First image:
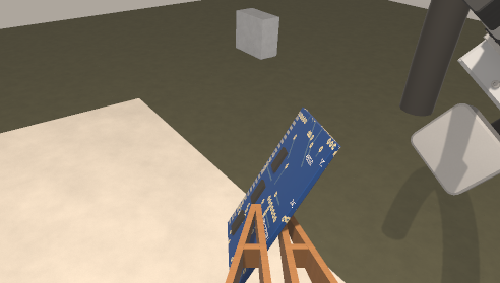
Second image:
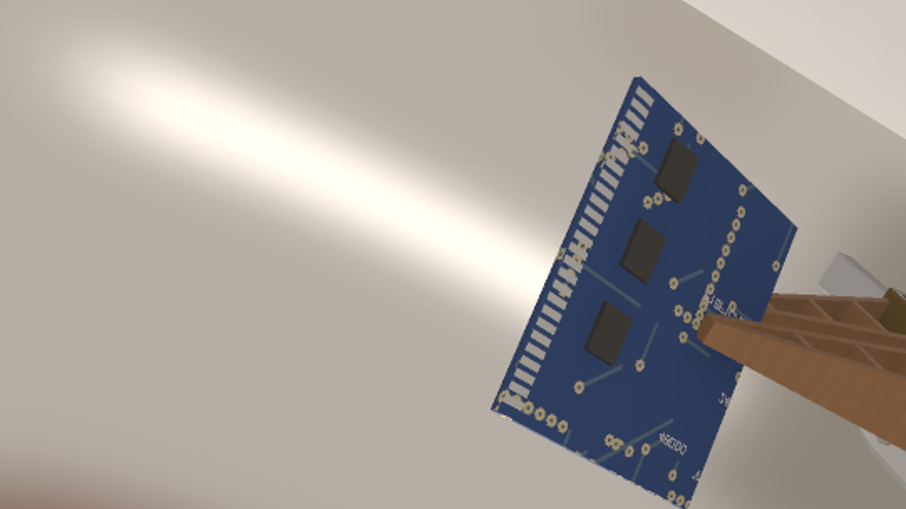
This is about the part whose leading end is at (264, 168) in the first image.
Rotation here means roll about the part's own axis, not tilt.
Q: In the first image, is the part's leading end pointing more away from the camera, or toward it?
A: away
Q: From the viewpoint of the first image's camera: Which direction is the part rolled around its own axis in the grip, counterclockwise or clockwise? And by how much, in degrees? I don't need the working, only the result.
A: 29.9° clockwise
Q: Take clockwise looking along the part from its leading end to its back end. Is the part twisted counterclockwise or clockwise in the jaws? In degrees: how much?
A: 29.9° counterclockwise
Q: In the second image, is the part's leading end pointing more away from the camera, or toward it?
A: toward
